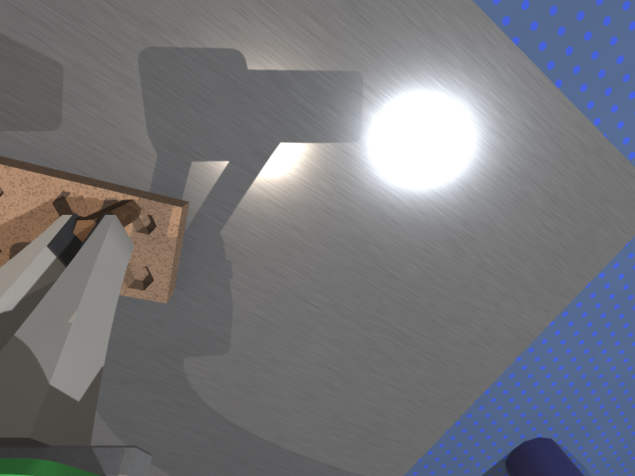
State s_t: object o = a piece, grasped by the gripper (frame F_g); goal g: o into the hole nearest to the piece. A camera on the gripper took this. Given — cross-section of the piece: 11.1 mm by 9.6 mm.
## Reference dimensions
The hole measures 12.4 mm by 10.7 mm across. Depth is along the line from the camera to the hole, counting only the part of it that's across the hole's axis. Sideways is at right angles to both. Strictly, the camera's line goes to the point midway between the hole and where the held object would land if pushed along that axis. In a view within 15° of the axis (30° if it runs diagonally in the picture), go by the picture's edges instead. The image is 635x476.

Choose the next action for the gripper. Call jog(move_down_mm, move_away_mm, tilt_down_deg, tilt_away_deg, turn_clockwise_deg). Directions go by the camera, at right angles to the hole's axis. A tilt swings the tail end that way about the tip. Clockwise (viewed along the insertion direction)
jog(9.2, -0.1, 0, 0, 17)
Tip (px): (129, 209)
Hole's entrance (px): (144, 223)
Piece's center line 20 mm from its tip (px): (109, 220)
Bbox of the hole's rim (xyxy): [131, 212, 156, 234]
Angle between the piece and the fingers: 27°
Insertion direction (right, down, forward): [-0.11, -0.33, 0.94]
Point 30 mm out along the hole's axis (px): (114, 244)
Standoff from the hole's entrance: 1.6 mm
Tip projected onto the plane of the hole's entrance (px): (131, 208)
